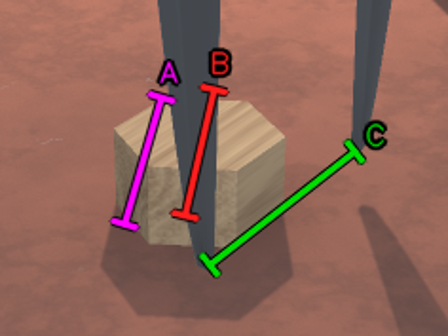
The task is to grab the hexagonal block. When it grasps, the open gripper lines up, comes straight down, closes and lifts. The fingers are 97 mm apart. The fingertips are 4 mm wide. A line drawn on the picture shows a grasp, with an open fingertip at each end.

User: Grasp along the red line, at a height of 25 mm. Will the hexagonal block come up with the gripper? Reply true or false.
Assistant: true
